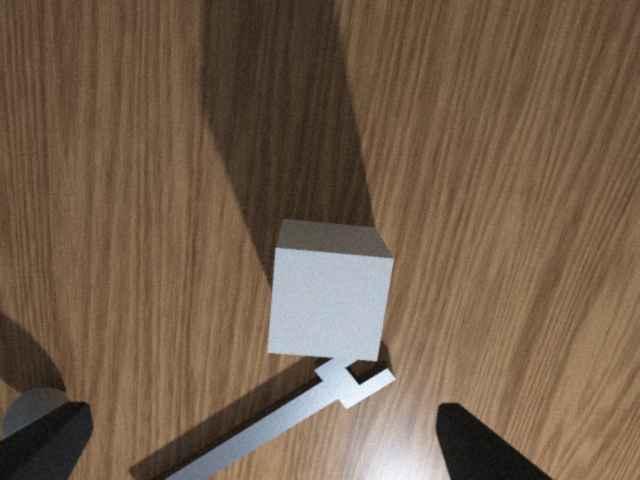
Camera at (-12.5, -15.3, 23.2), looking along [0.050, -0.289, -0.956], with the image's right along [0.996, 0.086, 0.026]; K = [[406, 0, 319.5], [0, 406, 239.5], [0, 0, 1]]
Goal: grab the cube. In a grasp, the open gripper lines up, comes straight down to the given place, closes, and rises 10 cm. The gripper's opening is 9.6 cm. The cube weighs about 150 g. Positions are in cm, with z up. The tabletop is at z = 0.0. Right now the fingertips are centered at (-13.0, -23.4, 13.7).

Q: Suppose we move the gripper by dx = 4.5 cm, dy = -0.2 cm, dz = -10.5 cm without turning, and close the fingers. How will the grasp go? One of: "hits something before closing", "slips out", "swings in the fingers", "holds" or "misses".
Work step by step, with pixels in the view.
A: Open fingertips: (279, 283) and (459, 285)
Their height above the table: 3.2 cm
Way in: a finger hits the cube at (272, 293).
Answer: hits something before closing

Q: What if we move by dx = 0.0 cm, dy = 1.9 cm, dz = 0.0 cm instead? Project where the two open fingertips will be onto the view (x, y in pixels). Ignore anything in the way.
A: (86, 355) and (448, 358)

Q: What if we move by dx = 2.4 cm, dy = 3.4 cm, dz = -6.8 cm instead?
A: (228, 235) and (457, 239)

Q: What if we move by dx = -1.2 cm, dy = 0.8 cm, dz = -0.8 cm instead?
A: (60, 370) and (392, 372)

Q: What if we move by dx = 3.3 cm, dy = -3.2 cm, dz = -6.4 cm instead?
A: (244, 379) and (454, 380)

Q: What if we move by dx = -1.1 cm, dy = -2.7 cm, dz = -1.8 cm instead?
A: (93, 442) and (376, 442)

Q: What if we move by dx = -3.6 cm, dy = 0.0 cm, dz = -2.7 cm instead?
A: (22, 354) and (309, 355)
